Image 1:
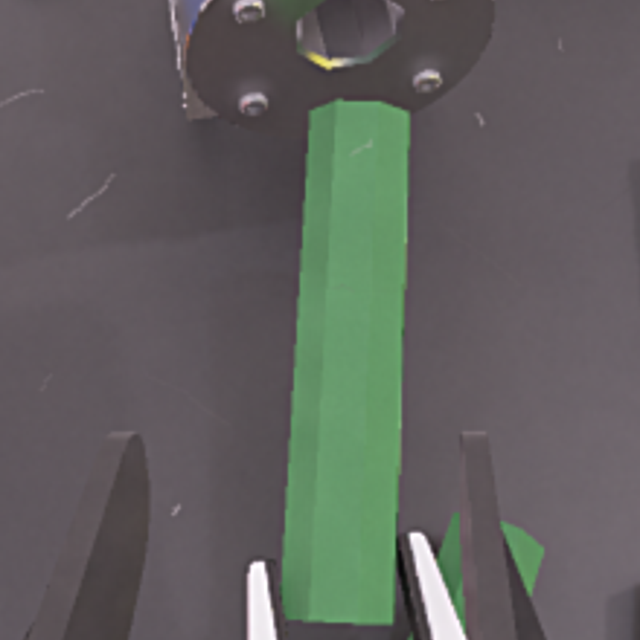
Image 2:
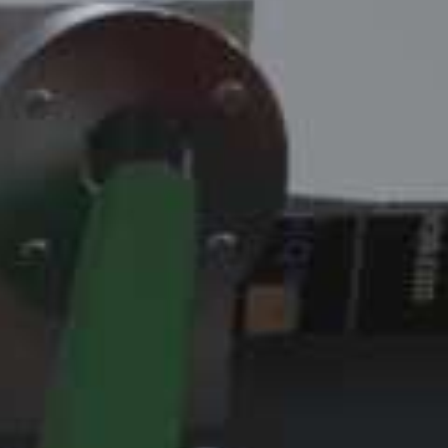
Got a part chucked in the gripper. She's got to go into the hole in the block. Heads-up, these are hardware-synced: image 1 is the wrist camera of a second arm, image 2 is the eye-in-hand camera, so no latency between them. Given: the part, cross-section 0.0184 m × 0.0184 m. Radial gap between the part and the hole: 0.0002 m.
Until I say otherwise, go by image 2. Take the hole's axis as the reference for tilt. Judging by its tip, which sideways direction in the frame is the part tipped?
Right
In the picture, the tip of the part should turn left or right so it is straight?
left
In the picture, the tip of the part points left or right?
right
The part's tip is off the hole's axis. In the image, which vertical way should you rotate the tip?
Down
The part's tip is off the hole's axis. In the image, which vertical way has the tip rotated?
Up
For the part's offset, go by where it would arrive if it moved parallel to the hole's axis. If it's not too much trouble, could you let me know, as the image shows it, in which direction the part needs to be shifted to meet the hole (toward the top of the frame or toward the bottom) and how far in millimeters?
Toward the top of the frame, 7.3 mm
